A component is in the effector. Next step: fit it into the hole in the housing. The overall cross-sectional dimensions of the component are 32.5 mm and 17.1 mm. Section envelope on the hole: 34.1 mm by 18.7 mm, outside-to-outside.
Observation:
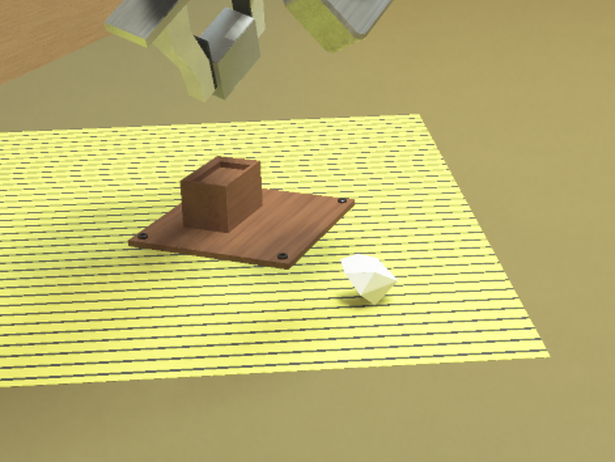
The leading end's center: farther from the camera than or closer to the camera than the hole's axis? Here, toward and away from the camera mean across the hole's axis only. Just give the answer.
closer
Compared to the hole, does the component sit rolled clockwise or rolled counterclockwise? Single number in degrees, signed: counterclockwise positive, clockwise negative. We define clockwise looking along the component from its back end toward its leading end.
-10
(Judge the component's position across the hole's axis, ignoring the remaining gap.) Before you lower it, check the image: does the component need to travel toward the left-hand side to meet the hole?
Yes
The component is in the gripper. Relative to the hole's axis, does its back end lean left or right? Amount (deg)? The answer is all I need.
left, 5°
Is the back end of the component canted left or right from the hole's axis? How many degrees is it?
left, 5°
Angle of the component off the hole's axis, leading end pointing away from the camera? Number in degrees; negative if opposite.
33
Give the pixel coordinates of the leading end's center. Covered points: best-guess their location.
(228, 72)
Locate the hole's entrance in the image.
(221, 169)
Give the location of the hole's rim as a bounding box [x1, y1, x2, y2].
[189, 157, 251, 182]
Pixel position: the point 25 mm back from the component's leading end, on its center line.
(221, 36)
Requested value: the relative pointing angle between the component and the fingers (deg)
0°
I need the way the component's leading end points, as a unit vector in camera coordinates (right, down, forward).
[0.06, 0.55, 0.83]
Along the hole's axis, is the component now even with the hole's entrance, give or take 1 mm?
no
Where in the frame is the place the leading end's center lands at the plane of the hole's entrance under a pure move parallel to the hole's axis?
(234, 171)
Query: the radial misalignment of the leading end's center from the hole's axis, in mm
7.5 mm
